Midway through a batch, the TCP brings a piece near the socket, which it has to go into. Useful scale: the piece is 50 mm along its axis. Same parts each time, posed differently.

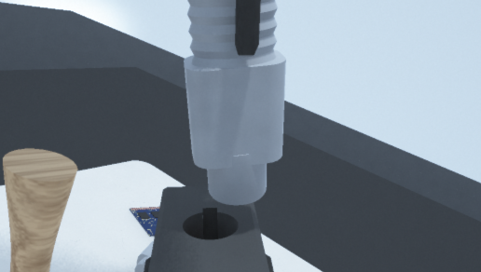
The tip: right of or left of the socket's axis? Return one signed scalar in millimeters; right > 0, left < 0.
7
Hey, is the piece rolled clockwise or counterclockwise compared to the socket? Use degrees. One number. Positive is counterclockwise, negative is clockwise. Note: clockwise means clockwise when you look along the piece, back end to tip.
6
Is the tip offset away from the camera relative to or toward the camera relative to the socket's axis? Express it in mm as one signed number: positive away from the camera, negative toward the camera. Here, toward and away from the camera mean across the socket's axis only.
0
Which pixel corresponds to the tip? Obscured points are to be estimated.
(237,190)
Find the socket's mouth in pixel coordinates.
(210,225)
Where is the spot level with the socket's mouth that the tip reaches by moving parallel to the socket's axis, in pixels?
(236,224)
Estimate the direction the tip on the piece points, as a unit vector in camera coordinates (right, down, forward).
[0.06, 0.82, 0.57]

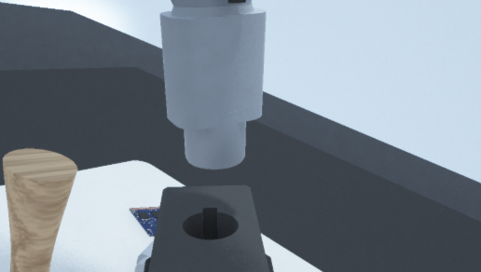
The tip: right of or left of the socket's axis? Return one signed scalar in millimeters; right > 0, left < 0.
2
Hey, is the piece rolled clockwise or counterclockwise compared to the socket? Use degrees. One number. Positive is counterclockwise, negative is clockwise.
24
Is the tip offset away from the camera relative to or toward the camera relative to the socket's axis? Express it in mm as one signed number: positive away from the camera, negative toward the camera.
1
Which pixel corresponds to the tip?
(215,157)
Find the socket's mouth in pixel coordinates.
(210,225)
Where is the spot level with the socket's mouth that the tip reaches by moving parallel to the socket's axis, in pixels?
(215,223)
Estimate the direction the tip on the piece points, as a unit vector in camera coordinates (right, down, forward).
[0.02, 0.84, 0.54]

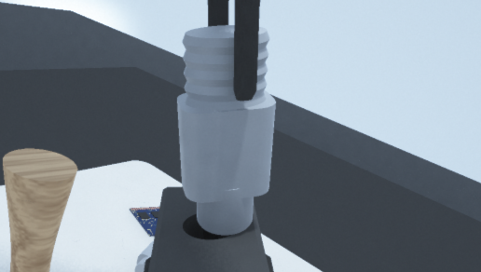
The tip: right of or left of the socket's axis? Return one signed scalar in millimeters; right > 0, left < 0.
4
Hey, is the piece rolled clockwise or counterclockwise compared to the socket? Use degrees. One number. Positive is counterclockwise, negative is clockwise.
11
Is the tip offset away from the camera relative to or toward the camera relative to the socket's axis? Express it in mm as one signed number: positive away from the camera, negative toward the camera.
0
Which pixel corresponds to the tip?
(224,219)
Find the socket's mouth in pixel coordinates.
(210,225)
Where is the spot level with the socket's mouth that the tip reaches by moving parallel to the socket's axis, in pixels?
(224,224)
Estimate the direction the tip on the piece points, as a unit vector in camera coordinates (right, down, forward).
[0.01, 0.81, 0.58]

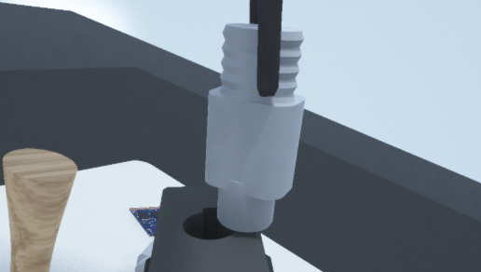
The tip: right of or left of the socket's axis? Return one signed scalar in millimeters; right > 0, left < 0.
10
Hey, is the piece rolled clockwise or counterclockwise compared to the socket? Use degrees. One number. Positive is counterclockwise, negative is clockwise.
-31
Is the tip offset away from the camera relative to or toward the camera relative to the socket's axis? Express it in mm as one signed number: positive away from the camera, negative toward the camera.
1
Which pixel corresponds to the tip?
(244,218)
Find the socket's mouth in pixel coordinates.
(210,225)
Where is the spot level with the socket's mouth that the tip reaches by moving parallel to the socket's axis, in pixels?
(244,224)
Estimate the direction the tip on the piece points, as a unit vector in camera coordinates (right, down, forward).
[-0.04, 0.87, 0.50]

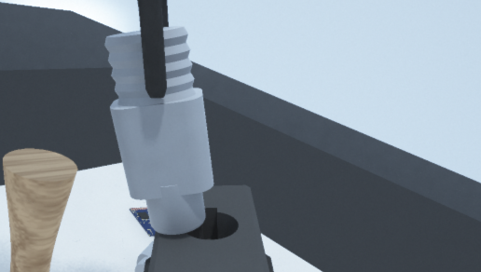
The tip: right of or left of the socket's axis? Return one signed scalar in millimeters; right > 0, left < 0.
-9
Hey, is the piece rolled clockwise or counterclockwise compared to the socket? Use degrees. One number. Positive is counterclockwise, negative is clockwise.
1
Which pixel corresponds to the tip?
(178,221)
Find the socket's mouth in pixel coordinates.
(210,225)
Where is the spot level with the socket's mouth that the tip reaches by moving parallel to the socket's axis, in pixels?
(178,225)
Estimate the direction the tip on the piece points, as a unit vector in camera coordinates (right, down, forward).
[0.12, 0.87, 0.48]

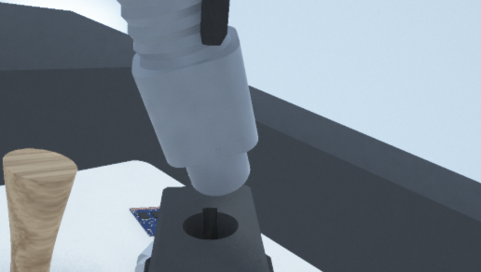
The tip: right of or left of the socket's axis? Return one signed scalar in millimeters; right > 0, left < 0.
3
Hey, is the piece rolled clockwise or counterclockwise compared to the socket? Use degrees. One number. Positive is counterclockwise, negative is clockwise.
1
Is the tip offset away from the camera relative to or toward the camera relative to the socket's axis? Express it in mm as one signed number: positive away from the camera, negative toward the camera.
-3
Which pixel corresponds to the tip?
(220,175)
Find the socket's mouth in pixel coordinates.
(210,225)
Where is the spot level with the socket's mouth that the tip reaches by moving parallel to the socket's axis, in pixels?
(221,229)
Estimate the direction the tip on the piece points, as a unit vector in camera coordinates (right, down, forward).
[0.23, 0.66, 0.71]

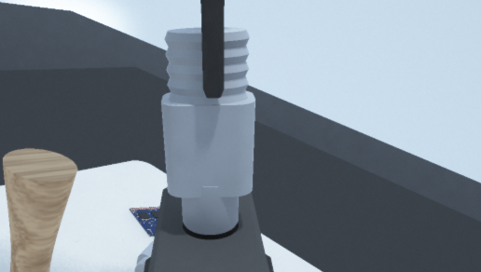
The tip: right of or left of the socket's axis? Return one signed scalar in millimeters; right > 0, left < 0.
0
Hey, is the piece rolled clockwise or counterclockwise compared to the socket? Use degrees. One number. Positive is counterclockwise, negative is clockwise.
0
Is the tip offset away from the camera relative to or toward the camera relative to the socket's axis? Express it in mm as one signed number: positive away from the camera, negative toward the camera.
0
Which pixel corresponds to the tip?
(210,221)
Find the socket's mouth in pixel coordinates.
(210,225)
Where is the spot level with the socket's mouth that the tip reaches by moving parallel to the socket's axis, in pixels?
(210,225)
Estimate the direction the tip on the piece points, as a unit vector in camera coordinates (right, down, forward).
[0.02, 0.87, 0.50]
